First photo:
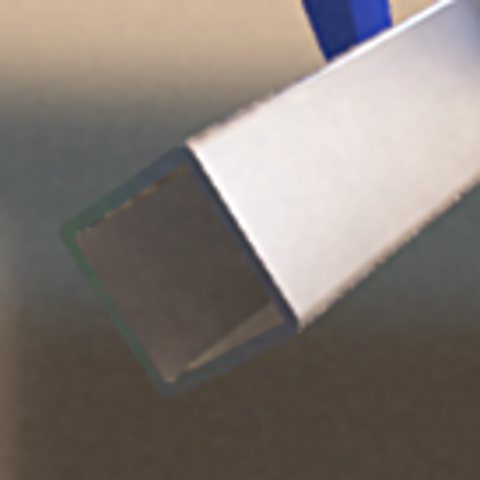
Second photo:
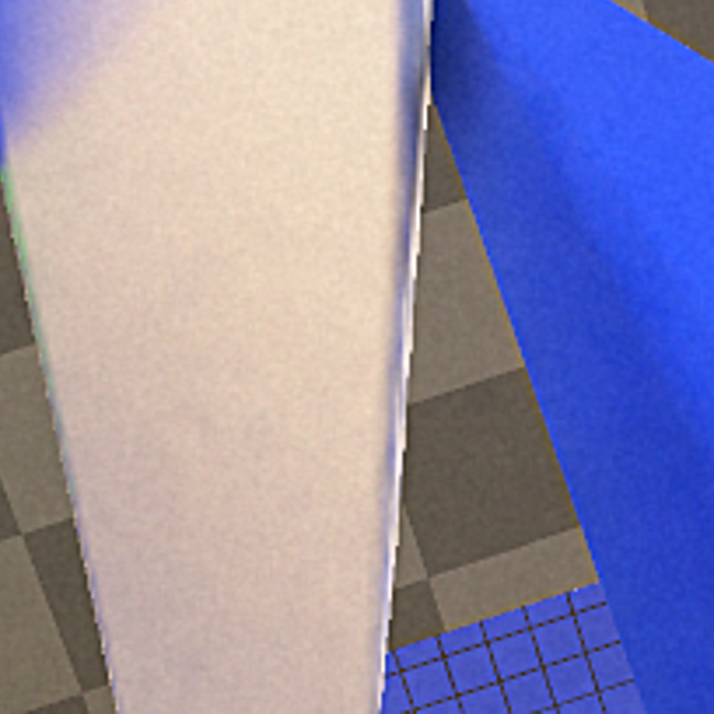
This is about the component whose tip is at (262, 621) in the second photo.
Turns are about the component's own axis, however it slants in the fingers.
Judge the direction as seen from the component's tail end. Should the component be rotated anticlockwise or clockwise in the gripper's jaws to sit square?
anticlockwise

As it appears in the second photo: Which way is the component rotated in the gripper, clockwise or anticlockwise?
clockwise
